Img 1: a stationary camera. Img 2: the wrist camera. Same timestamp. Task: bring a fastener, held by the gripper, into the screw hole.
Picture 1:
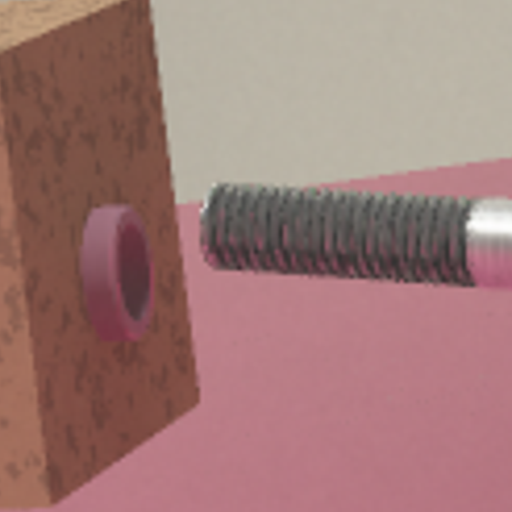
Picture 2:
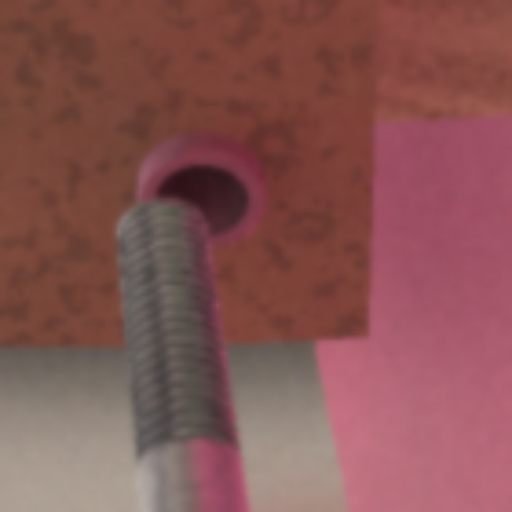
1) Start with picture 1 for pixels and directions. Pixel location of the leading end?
(215, 225)
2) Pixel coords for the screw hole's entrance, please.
(134, 272)
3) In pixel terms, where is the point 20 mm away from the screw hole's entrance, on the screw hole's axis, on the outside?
(308, 261)
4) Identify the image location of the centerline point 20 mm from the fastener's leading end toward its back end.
(384, 236)
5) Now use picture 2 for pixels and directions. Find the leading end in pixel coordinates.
(162, 228)
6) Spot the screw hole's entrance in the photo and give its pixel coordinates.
(201, 202)
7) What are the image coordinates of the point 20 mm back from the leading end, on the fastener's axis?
(178, 373)
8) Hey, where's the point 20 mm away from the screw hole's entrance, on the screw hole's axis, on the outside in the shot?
(200, 320)
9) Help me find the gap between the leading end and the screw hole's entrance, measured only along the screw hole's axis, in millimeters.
9 mm
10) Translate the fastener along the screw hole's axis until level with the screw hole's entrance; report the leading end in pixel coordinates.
(164, 178)
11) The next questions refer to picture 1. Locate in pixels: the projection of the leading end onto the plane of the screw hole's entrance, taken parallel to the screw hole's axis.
(139, 230)
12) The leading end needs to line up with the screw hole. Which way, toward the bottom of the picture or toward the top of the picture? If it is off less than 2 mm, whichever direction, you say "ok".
Down
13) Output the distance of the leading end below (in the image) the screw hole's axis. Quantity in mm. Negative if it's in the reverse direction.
-5
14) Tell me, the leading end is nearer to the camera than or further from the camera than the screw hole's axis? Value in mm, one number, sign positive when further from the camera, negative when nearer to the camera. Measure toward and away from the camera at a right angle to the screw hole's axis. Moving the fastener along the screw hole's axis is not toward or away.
3
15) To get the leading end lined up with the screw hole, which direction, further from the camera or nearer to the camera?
Nearer
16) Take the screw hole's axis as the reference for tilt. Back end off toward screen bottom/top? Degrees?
Toward screen bottom, 7°
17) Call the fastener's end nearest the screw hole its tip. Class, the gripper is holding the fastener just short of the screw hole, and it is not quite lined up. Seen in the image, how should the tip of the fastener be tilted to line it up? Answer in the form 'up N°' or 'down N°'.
down 7°
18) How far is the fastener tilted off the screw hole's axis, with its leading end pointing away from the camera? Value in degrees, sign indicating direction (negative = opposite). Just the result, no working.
6
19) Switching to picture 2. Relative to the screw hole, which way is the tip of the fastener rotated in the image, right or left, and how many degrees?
Left, 6 degrees
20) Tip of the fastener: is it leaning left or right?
Left.
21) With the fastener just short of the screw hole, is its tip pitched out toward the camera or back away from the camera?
Out toward the camera
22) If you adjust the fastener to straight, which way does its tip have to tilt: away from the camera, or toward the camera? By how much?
Away from the camera, 7 degrees
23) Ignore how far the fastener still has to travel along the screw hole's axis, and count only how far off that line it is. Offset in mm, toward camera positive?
3 mm
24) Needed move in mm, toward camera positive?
-3 mm
